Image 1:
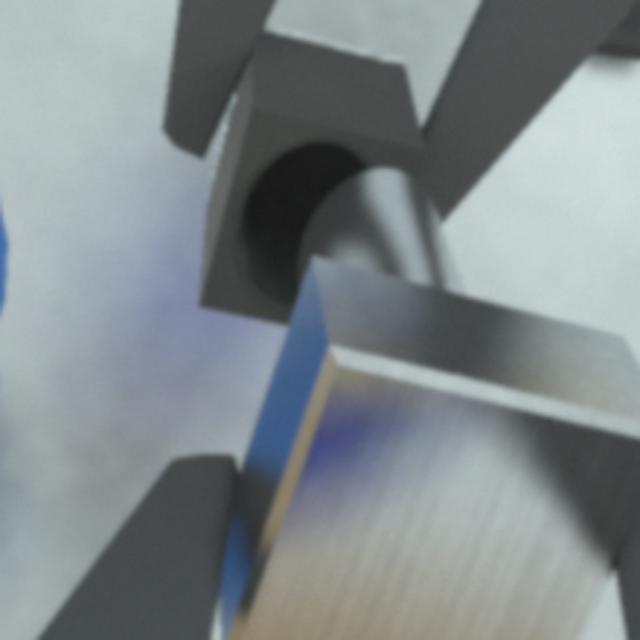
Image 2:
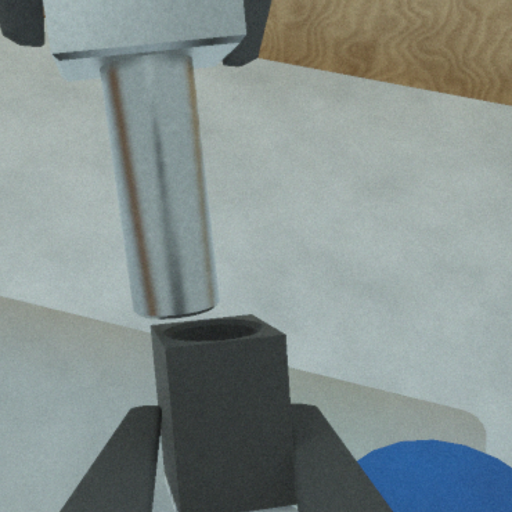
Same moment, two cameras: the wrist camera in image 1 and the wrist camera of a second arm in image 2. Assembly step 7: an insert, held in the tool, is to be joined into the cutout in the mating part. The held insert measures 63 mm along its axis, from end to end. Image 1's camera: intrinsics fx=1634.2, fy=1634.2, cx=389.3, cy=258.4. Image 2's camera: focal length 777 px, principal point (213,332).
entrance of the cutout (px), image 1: (310,230)
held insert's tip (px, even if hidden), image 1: (367,250)
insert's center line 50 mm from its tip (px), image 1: (425,467)
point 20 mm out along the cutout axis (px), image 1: (314,304)
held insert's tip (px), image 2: (176,308)
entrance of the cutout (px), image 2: (212,329)
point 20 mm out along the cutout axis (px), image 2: (204,224)
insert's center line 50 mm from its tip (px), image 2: (141,25)
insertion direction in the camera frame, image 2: [0.08, 0.98, 0.17]
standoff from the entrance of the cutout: 5 mm
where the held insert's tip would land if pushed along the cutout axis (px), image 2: (179,334)
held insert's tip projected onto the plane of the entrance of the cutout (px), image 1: (365,233)
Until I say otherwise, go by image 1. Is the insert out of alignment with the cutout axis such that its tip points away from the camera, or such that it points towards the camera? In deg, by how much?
away, 1 deg
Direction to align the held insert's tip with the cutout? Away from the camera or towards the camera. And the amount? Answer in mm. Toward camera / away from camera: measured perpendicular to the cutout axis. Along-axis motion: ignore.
towards, 1 mm
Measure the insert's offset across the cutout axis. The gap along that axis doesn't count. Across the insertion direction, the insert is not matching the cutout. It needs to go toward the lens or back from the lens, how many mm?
Toward the lens, 1 mm.
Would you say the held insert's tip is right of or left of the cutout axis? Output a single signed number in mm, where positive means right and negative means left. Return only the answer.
7
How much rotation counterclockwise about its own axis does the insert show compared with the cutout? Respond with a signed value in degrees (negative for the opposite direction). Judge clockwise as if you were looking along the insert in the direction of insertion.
-3
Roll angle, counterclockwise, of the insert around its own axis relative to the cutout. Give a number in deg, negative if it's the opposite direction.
-3
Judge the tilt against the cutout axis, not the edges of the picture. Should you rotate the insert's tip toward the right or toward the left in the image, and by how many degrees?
Toward the right, 3°
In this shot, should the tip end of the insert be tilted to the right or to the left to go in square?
It should be tilted to the right.
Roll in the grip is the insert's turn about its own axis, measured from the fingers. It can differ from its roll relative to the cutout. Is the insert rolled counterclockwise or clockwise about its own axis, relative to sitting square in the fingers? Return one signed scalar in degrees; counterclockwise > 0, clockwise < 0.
-19
